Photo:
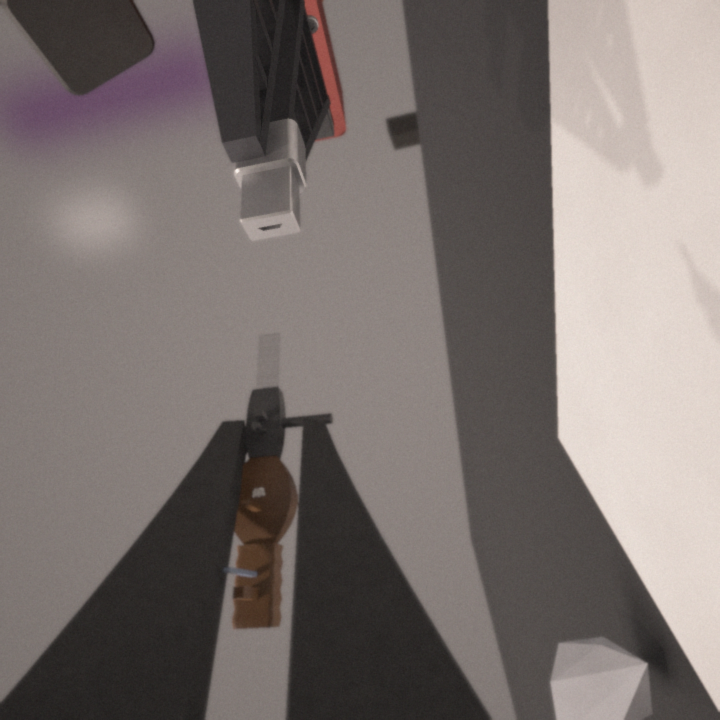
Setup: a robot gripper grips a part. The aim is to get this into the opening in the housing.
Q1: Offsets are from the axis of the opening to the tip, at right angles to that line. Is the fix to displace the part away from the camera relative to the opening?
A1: No

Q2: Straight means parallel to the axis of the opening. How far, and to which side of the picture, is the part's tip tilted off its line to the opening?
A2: 2° to the right

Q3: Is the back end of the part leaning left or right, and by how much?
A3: Left, 2°

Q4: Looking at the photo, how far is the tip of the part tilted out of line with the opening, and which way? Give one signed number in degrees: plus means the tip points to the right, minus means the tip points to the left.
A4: 2°
